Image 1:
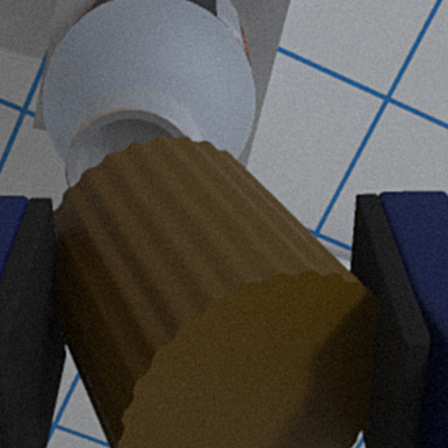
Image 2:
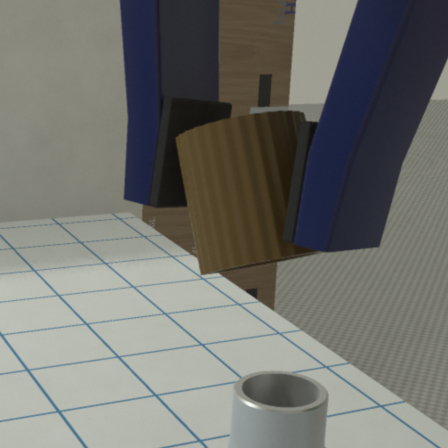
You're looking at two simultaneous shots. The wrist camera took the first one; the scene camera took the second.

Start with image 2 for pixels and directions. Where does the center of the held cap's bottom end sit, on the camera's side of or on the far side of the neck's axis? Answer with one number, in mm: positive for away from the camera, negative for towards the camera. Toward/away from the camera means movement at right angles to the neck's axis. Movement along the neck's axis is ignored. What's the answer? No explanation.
1.7
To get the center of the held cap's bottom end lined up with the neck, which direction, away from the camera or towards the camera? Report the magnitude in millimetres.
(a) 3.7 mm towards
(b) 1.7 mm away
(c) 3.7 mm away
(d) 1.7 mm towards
d
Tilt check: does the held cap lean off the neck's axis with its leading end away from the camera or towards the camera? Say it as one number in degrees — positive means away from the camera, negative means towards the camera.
-20
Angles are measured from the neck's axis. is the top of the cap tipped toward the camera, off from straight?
no
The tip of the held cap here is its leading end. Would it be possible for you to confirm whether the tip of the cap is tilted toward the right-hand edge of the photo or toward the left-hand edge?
It is tilted toward the right-hand edge.
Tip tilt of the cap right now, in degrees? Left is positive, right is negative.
-15°
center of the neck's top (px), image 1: (132, 171)
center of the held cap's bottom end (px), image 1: (155, 242)
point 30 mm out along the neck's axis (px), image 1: (108, 267)
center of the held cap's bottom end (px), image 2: (266, 262)
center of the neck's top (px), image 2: (280, 389)
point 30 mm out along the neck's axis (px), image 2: (291, 249)
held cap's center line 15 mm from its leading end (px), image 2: (251, 189)
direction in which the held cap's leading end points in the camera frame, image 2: [0.18, 0.98, -0.10]
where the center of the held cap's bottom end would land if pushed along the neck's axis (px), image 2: (257, 384)
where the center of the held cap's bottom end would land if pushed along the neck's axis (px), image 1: (166, 163)
